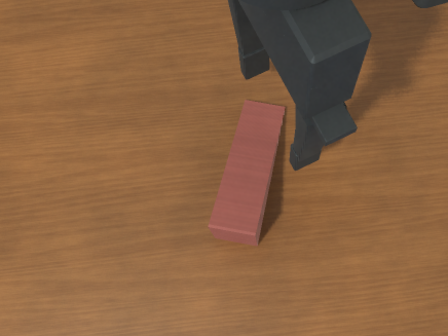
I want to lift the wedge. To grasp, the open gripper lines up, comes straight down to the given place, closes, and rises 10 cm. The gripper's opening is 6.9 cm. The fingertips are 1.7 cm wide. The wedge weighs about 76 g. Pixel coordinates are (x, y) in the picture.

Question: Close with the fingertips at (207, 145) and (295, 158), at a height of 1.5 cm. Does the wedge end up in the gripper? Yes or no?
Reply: Yes
